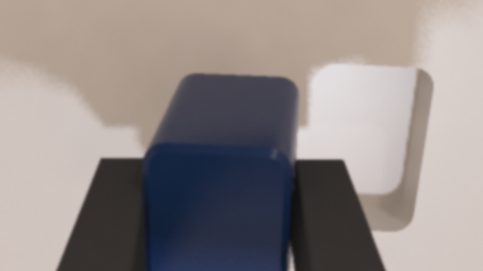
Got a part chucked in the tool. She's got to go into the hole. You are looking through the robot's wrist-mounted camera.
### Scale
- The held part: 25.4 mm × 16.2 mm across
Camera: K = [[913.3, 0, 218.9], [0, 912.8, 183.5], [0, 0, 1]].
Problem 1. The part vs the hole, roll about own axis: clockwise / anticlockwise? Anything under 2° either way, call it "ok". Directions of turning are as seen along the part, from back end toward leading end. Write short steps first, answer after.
Across its leading end, its midline runs from (184, 159) to (290, 164)
Matched to the hole, that would run from (184, 156) to (290, 166)
So it's rolled about 3° anticlockwise
So: anticlockwise
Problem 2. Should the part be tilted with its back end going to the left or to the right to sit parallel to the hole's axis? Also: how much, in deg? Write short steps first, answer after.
Leading end at (237, 161)
20 mm back along its center line: (221, 228)
If it were straight, that would be at (239, 230)
The difference has a component of 17.9 px to the left
At about 8.49 px/mm, that's 17.9 / 8.49 = 2.1 mm
Its back end leans asin(2.1 / 20) = 6° that way, so its leading end points to the right
So: right, 6°
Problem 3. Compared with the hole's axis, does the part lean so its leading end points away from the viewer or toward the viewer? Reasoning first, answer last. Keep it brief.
Leading end at (237, 161)
20 mm back along its center line: (221, 228)
If it were straight, that would be at (239, 230)
The difference has a component of 4.8 px toward the viewer
At about 7.59 px/mm, that's 4.8 / 7.59 = 0.6 mm
Its back end leans asin(0.6 / 20) = 2° that way, so its leading end points away from the viewer
So: away
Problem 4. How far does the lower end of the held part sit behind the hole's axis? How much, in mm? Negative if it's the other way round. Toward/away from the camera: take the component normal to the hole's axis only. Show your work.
Leading end at (237, 161), hole at (365, 151)
Gap along the axis ≈ 8.6 mm
Pushed straight in, it lands at (236, 137)
Its miss has a component of 39.5 px toward the viewer
Scale that way ≈ 6.3 px/mm
Offset = 39.5 / 6.3 = 6.3 mm
So: -6.3
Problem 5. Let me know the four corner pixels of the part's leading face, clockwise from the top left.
(183, 76), (294, 80), (287, 241), (185, 235)
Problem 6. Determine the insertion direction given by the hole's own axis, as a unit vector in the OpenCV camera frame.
[0.00, -0.42, 0.91]
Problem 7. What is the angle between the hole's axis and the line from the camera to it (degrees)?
25°
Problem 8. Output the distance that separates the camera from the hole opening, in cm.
13.6 cm
